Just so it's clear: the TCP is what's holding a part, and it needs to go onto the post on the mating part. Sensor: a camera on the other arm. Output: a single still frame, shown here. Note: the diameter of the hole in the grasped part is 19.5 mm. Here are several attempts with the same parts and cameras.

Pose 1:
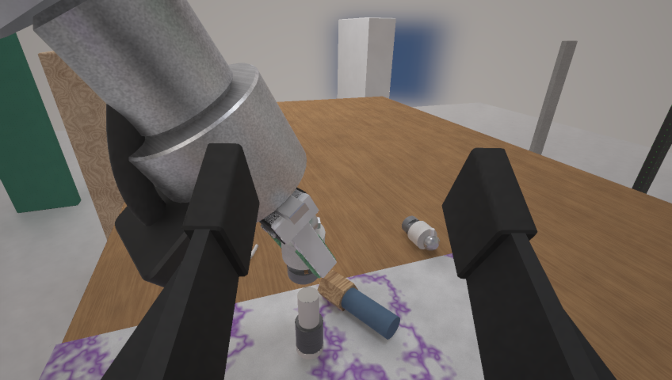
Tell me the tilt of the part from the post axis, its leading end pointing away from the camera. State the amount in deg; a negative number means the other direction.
+9
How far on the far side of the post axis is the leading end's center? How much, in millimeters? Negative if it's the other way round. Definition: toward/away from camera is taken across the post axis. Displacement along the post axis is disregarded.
-2
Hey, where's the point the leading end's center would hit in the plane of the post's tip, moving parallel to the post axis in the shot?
[304, 296]
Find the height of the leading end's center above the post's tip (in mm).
26 mm

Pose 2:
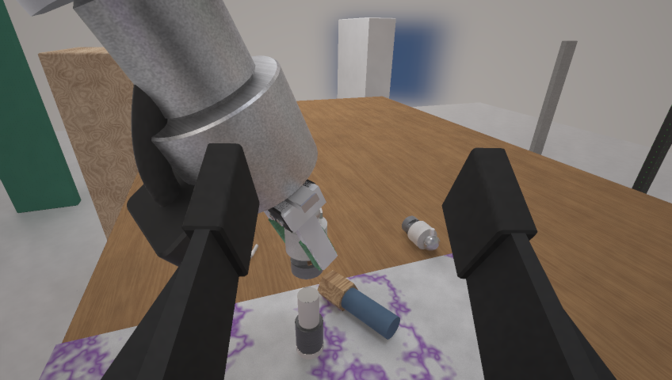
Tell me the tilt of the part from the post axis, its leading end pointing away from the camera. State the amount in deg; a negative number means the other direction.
0
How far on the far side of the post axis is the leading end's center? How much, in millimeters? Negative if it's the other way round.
0
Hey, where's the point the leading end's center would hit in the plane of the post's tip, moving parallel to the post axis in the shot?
[308, 294]
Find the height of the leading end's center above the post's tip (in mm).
27 mm

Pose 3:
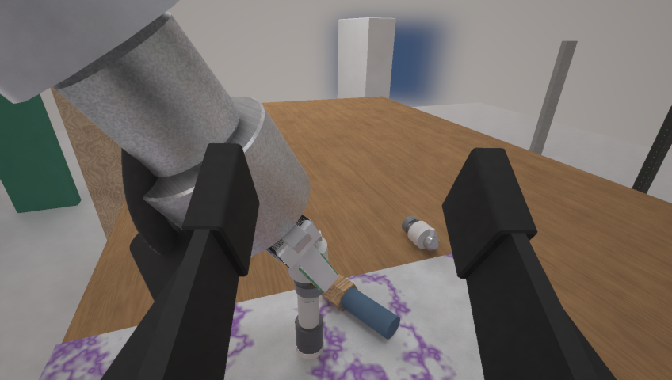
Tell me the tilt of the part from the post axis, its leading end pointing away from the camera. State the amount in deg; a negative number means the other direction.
+3
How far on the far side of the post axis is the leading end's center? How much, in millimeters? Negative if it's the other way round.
-2
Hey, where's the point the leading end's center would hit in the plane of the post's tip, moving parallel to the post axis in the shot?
[311, 296]
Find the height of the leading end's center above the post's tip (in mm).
10 mm

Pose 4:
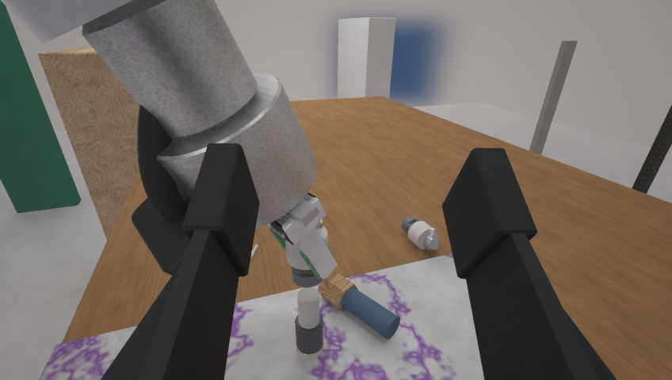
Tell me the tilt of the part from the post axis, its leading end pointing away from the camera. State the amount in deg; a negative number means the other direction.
0
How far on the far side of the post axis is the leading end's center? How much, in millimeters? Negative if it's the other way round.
0
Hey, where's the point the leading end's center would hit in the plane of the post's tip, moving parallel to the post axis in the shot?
[308, 294]
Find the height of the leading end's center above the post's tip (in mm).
19 mm

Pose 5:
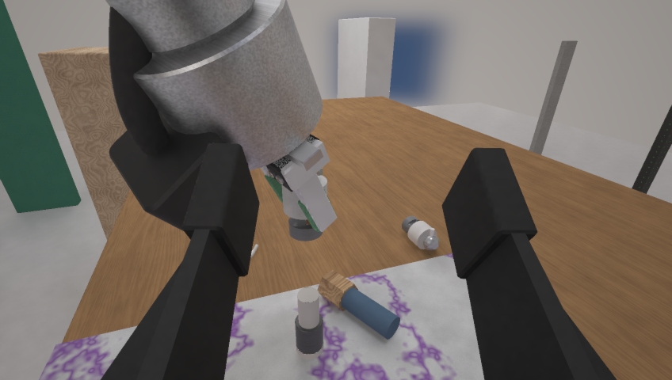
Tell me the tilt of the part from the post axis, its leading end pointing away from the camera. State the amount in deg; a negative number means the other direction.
0
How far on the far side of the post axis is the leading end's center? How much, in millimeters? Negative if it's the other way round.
+3
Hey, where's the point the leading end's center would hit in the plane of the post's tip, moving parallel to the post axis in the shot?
[308, 291]
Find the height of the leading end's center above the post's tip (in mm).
60 mm

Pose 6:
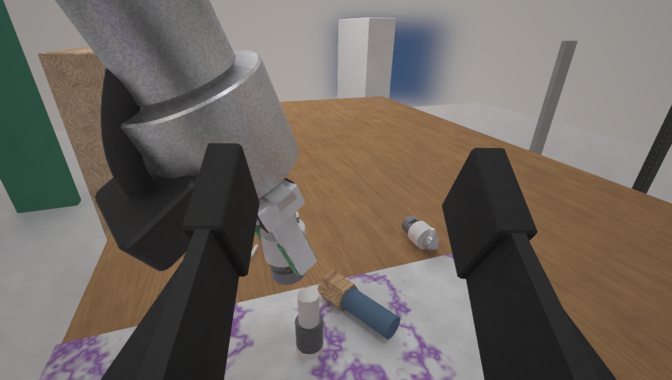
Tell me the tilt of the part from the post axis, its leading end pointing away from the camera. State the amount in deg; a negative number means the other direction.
+2
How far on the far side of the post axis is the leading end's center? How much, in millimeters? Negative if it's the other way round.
-5
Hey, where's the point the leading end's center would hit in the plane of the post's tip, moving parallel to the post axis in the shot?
[290, 300]
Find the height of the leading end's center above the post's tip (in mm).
29 mm

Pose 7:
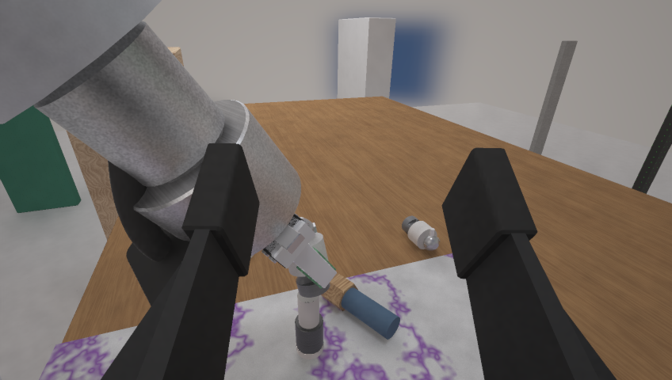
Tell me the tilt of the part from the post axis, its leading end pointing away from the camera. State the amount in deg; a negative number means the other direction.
-13
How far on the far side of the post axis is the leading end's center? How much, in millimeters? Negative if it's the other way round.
-6
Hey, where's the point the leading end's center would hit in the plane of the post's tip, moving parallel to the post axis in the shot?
[314, 299]
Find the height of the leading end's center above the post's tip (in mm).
12 mm

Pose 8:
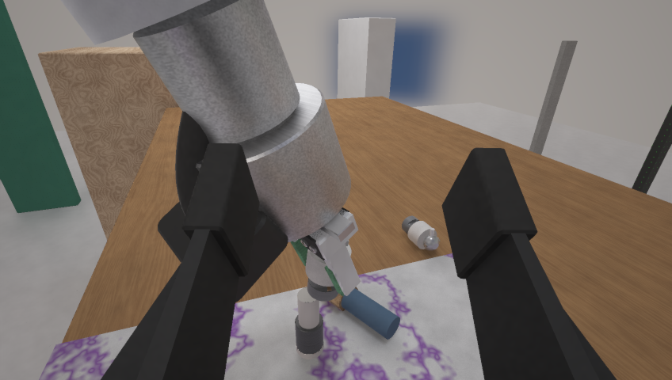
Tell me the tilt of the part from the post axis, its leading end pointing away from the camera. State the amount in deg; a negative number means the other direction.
+5
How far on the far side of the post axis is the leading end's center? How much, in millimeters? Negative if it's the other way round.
-8
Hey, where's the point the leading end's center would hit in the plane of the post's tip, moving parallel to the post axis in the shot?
[323, 301]
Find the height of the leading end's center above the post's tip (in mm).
14 mm
